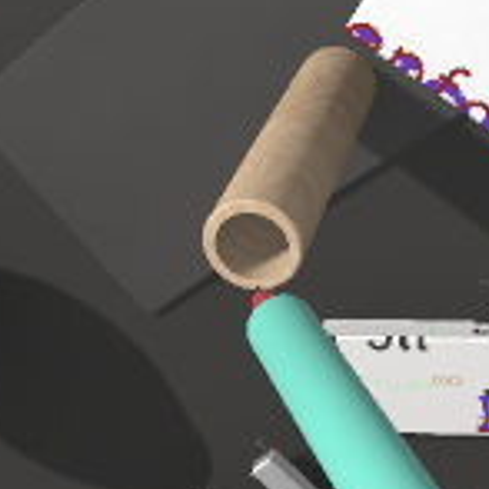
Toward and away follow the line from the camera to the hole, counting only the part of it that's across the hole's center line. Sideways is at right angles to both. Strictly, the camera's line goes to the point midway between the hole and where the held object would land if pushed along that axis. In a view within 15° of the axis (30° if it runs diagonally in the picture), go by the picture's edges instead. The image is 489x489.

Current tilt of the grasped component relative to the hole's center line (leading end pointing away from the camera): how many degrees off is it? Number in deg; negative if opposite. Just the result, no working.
19

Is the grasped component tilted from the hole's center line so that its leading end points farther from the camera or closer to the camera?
Farther

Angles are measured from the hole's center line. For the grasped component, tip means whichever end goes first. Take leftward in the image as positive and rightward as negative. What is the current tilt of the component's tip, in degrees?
23°

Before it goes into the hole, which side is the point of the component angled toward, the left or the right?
It's angled toward the left.

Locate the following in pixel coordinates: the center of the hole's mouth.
[251, 246]

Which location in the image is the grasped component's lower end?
[257, 289]

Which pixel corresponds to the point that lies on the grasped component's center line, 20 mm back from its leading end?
[300, 356]

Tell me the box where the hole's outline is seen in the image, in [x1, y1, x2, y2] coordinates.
[215, 212, 289, 280]

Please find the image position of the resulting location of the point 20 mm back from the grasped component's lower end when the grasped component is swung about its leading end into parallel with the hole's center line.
[217, 376]

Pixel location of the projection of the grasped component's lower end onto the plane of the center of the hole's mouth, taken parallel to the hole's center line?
[275, 250]

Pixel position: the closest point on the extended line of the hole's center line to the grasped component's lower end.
[232, 285]
